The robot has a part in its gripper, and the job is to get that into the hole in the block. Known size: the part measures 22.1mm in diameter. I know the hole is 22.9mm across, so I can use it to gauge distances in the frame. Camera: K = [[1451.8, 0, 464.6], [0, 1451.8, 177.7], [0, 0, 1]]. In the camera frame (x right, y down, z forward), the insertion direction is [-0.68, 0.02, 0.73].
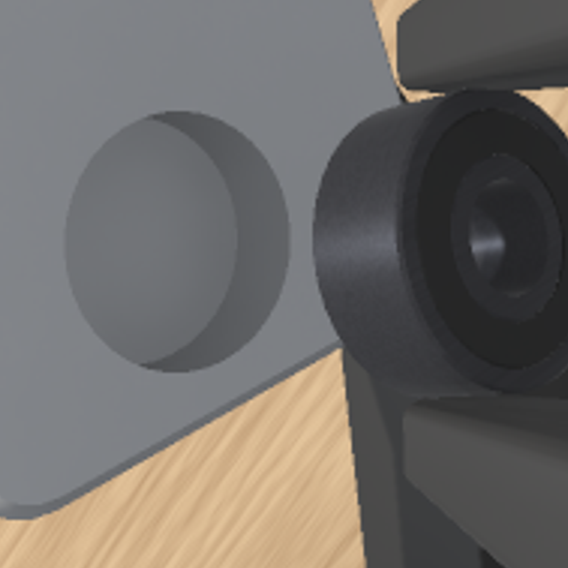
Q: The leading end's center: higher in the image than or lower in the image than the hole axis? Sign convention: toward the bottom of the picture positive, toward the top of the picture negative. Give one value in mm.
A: 0.4
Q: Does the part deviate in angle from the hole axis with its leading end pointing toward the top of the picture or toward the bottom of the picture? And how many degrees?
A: Down, 6.9 deg
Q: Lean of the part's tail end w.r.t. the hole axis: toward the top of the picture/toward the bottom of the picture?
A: Up
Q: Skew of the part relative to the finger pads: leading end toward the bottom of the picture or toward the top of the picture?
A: Down
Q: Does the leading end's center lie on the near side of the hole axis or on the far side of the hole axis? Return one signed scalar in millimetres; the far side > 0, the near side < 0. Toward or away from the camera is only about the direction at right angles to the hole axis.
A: 3.8
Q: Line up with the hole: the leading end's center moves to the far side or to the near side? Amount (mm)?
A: Near side, 3.8 mm
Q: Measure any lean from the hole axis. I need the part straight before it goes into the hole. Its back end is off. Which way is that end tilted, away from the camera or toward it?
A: Away from the camera.
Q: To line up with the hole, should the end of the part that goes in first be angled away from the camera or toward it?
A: away
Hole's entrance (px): (184, 241)
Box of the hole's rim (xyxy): [64, 111, 290, 372]
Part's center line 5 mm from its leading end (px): (472, 243)
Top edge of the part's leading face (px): (415, 106)
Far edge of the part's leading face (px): (521, 252)
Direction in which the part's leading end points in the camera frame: [-0.72, 0.14, 0.68]
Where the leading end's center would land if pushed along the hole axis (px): (221, 246)
